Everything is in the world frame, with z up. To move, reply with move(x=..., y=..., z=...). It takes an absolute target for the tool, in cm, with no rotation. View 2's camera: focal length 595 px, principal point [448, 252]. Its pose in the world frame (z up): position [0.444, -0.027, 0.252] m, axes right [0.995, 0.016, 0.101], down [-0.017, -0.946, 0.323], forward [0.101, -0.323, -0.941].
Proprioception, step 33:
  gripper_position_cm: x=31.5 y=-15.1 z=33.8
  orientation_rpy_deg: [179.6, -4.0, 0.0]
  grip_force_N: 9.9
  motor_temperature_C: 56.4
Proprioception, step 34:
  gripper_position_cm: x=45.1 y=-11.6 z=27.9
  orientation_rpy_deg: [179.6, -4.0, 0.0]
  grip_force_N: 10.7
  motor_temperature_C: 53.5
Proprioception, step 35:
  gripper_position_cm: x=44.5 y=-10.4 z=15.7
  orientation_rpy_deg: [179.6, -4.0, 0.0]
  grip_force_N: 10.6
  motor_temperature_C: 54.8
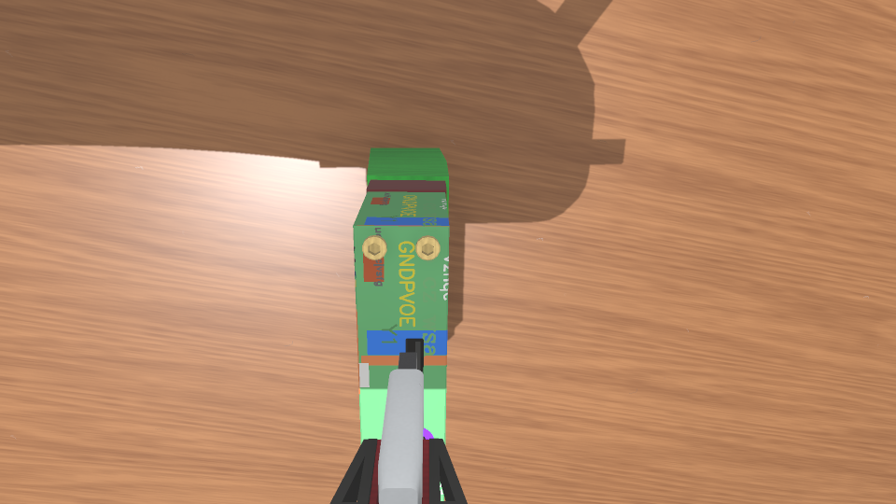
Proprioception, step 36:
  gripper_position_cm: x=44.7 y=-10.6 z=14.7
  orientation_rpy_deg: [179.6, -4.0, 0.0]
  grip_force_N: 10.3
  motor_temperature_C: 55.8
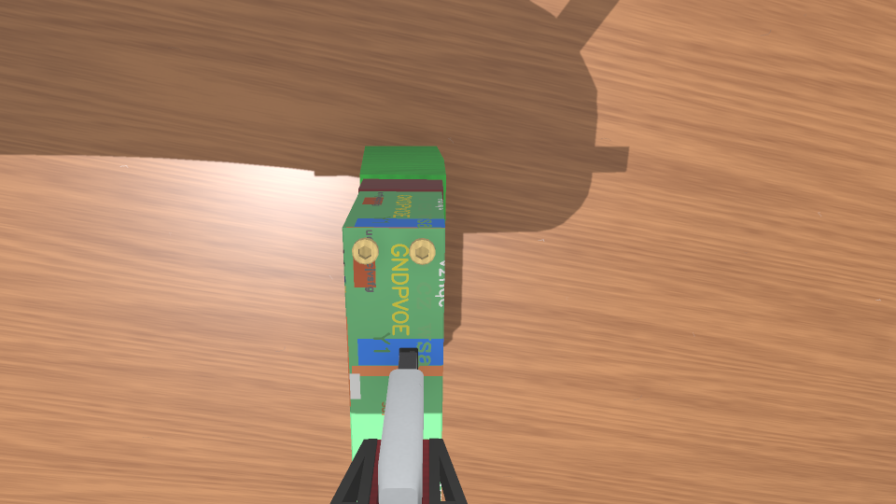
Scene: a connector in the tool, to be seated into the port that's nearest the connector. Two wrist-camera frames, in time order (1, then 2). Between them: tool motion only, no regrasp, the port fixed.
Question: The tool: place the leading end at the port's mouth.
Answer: move(x=44.7, y=-10.6, z=14.5)
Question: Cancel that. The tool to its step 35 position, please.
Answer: move(x=44.5, y=-10.4, z=15.7)
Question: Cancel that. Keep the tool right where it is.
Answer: move(x=44.7, y=-10.6, z=14.7)
